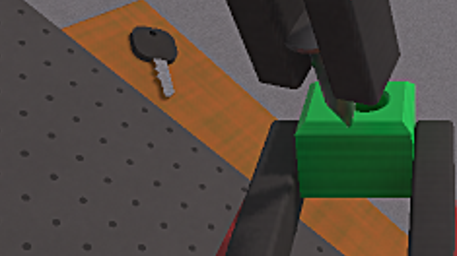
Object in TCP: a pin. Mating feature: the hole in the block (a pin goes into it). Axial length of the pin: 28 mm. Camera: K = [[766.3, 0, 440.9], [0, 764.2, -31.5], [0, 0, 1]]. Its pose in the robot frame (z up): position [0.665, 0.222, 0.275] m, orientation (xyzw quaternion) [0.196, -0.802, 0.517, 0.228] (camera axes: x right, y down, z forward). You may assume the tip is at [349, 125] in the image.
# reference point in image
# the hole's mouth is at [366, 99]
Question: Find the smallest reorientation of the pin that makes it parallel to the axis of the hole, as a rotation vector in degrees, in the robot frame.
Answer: [17, -4, -12]
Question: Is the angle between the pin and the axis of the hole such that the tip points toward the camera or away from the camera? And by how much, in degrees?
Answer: Away, 19°
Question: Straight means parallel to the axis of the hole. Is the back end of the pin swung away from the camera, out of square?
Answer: No
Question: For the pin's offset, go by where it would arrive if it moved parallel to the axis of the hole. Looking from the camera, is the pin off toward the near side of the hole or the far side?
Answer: Near side
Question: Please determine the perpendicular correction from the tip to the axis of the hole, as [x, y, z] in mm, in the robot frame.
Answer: [-1.2, -9.4, 0.8]
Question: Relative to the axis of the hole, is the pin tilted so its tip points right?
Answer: Yes
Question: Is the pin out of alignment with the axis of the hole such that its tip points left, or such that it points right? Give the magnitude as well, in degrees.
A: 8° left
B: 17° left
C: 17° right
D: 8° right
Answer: D
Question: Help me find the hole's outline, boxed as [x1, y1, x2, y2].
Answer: [346, 88, 387, 110]
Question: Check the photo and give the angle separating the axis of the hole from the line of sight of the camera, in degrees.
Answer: 58°
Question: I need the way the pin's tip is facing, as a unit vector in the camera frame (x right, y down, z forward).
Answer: [0.10, 0.73, 0.67]
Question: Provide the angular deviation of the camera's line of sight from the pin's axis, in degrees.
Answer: 38°
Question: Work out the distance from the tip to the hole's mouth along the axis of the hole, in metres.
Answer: 0.0003 m
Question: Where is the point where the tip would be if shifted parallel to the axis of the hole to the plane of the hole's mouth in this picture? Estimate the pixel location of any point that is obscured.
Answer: [349, 126]
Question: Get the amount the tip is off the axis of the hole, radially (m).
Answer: 0.0095 m
